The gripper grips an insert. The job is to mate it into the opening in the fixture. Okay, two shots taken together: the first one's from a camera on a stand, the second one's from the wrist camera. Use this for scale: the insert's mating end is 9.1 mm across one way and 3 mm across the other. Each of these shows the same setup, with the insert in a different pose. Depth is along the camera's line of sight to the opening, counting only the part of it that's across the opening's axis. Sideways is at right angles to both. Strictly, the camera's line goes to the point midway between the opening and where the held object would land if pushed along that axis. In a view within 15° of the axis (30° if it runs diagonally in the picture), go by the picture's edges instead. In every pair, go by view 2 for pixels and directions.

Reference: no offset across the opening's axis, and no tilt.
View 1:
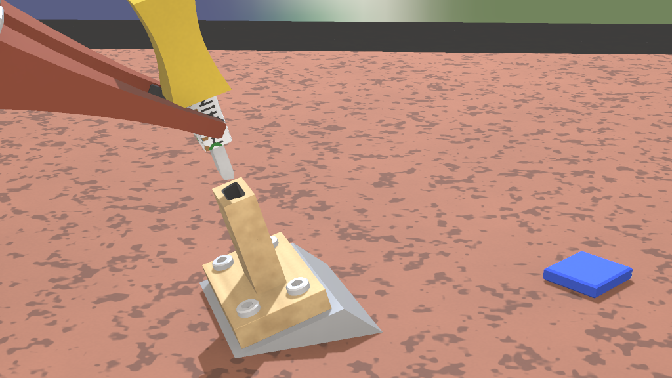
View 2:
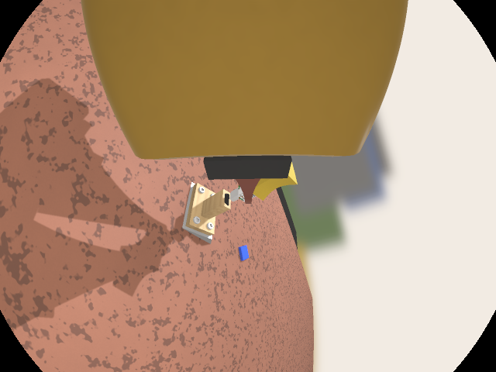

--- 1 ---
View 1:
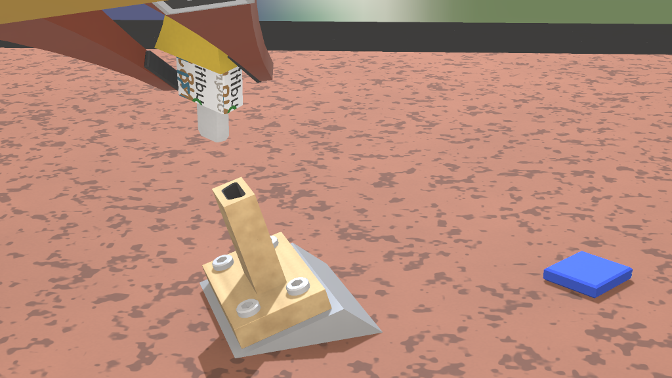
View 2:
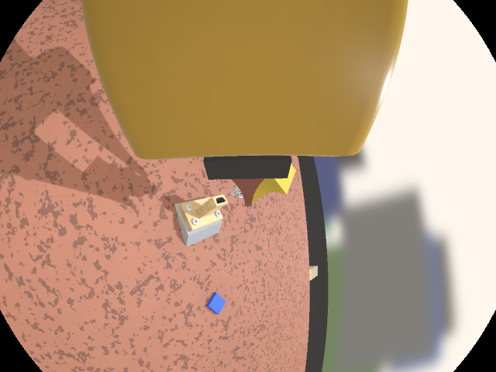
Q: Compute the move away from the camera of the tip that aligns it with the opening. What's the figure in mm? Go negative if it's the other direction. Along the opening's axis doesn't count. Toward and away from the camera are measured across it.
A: -0.5

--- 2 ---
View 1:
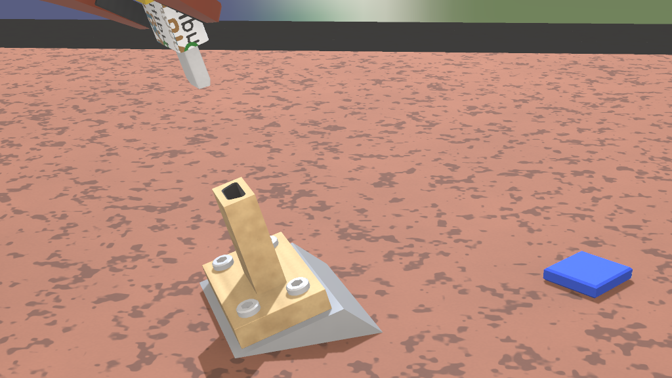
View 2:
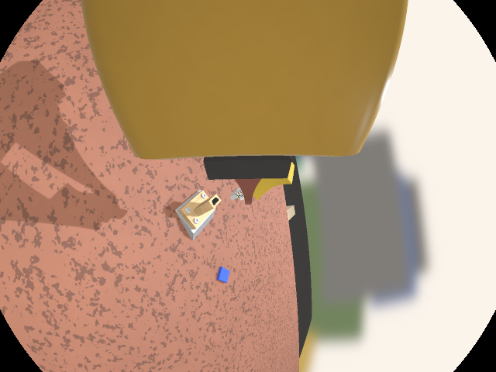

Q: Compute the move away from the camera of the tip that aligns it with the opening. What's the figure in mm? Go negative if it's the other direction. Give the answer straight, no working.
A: 16.7

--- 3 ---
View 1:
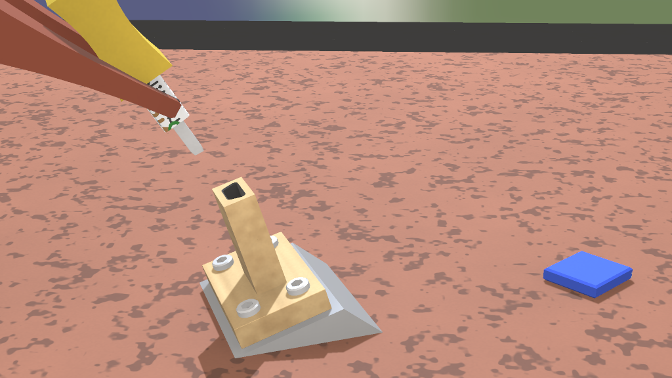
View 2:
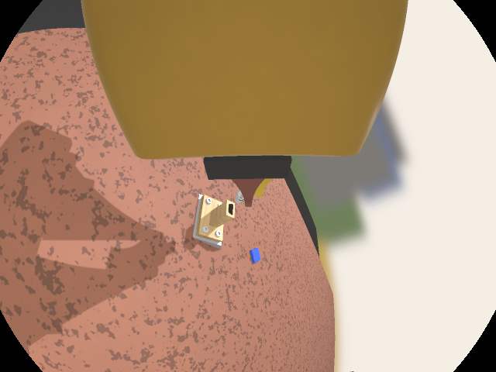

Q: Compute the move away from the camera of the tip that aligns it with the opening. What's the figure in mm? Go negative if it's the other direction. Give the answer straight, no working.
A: 2.9
